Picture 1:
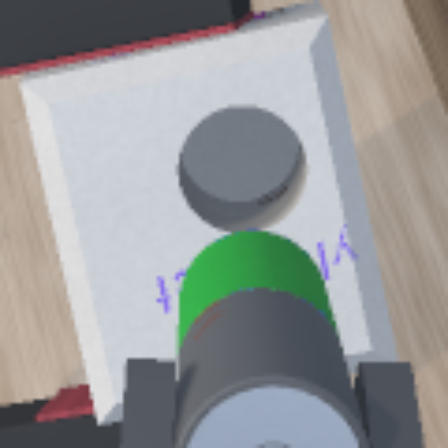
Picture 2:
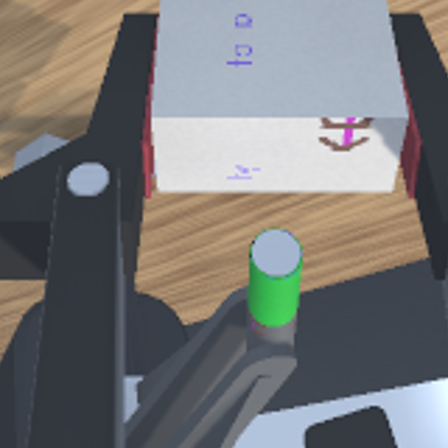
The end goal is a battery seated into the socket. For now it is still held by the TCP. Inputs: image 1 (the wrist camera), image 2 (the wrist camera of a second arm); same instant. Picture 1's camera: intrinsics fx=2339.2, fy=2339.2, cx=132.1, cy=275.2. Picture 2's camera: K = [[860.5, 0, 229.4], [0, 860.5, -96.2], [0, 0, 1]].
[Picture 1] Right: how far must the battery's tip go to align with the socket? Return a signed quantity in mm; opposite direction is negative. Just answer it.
0
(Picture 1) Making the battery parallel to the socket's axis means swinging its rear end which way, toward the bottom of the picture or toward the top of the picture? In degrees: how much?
0°
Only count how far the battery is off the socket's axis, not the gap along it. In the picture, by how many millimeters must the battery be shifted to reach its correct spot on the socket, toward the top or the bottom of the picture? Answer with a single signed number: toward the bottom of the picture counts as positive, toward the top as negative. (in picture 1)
-2 mm
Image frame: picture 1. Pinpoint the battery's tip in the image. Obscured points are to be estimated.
(252, 302)
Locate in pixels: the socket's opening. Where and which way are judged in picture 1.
(242, 170)
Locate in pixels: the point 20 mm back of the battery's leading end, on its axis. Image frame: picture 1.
(260, 367)
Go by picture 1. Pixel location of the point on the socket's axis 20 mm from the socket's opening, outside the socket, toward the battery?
(247, 206)
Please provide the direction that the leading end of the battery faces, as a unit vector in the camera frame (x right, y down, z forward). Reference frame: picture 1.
[0.03, -0.19, 0.98]
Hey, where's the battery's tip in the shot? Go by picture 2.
(276, 252)
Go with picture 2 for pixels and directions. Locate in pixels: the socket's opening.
(299, 96)
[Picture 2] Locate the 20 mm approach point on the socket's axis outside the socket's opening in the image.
(293, 167)
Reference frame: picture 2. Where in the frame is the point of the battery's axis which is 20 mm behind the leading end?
(272, 300)
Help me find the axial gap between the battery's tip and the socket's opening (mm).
48 mm
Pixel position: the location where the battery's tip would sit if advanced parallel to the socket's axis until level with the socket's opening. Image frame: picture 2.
(286, 99)
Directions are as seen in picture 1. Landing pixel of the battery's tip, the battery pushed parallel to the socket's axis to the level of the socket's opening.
(240, 193)
